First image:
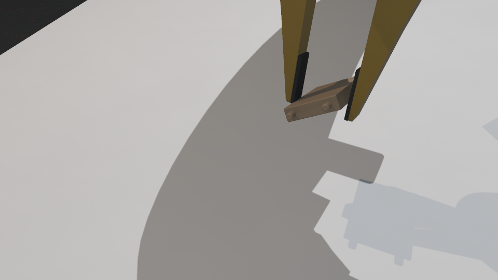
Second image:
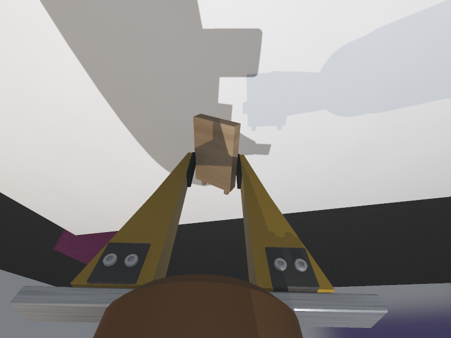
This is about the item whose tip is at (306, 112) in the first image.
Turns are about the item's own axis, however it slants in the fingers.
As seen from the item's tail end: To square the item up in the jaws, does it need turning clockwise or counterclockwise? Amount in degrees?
counterclockwise, 31°
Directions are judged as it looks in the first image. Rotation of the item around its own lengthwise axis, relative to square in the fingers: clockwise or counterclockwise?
counterclockwise
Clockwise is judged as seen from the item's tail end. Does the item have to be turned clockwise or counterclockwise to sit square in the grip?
counterclockwise
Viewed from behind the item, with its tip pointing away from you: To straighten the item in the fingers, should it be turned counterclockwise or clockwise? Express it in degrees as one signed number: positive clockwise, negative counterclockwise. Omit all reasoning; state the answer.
-31
